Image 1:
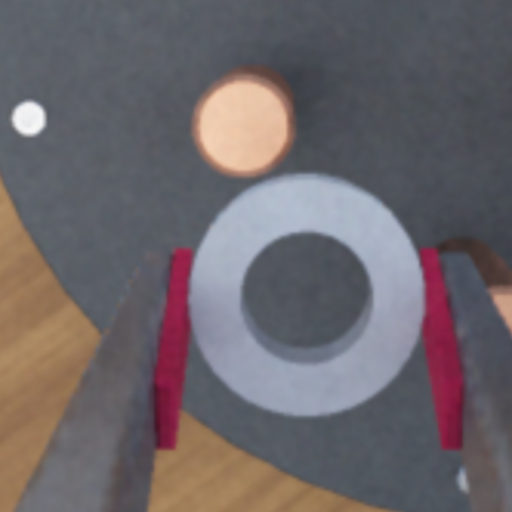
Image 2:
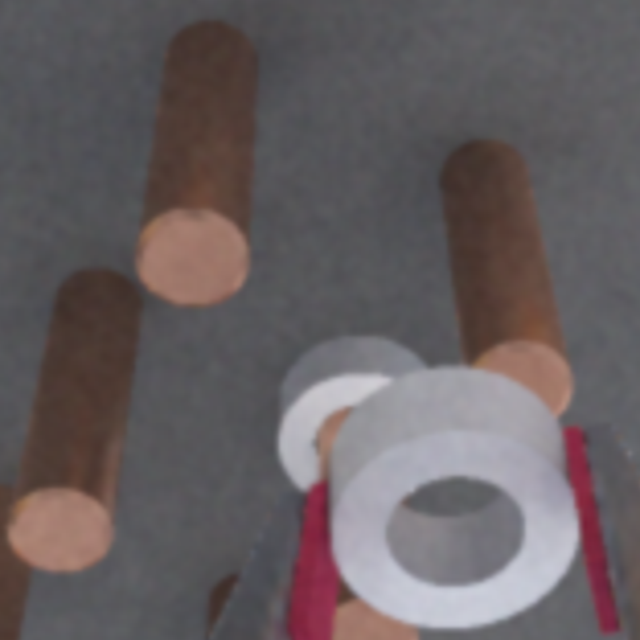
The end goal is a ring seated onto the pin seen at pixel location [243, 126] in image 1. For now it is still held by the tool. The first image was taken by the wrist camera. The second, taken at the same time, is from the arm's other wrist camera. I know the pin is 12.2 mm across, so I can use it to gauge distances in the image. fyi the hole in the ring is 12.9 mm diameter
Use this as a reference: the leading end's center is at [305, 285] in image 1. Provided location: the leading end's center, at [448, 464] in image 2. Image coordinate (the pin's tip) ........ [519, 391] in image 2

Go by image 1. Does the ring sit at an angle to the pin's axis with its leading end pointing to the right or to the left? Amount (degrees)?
0.0°
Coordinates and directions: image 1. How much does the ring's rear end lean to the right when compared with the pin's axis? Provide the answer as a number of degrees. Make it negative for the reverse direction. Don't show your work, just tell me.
0.0
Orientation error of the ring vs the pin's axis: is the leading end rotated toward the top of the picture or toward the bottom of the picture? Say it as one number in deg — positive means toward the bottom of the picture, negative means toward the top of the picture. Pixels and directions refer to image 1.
1.4
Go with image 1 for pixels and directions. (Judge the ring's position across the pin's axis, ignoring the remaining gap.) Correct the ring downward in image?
No
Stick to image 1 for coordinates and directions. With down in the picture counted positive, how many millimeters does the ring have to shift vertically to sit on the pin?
-14 mm
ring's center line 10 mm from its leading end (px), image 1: [306, 297]
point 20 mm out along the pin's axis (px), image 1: [239, 136]
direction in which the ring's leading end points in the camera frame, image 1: [0.00, -0.05, 1.00]
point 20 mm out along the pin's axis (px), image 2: [537, 494]
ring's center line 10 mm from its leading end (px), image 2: [455, 528]
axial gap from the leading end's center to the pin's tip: 32 mm
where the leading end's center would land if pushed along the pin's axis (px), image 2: [430, 298]
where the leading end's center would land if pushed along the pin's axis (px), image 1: [303, 248]
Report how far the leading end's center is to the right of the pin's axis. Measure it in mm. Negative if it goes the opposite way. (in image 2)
-8
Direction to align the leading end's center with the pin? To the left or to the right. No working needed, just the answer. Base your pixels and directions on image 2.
right
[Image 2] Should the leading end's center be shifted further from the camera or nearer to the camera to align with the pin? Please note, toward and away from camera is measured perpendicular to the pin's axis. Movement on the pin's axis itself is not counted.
further
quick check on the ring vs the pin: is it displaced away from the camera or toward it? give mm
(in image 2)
toward the camera, 14 mm
